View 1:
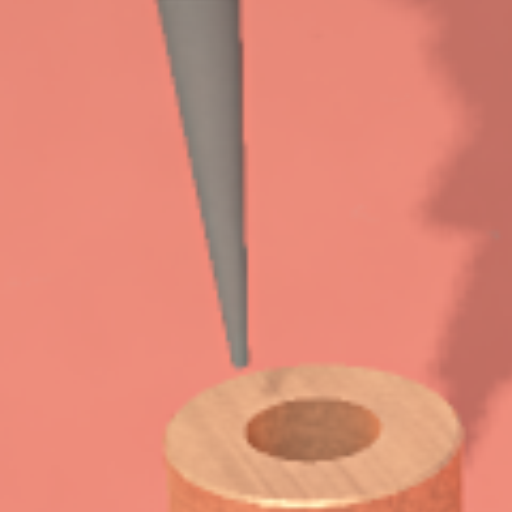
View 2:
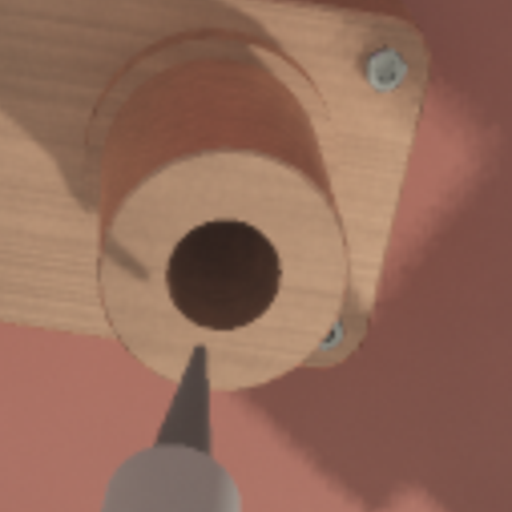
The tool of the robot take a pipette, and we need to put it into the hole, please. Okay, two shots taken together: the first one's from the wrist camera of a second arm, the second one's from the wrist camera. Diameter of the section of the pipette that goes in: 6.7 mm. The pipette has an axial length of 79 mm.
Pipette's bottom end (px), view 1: [240, 365]
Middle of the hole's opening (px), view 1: [313, 429]
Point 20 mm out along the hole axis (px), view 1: [302, 203]
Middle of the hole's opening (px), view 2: [223, 276]
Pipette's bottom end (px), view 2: [200, 350]
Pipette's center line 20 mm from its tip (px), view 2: [184, 440]
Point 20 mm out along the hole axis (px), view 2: [233, 358]
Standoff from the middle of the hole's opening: 0.006 m
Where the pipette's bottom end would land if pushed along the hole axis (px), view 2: [198, 325]
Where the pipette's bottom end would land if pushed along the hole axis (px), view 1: [245, 433]

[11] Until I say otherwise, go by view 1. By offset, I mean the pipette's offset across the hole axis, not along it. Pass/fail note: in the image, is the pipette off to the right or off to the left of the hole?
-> Off to the left

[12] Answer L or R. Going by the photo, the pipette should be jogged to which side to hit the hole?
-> R

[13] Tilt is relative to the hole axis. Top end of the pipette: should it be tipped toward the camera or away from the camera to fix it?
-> toward

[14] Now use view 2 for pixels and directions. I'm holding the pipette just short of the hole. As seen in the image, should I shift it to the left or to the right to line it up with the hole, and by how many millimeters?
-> To the right, 3 mm

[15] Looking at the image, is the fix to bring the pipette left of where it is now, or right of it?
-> The fix is to bring it right.
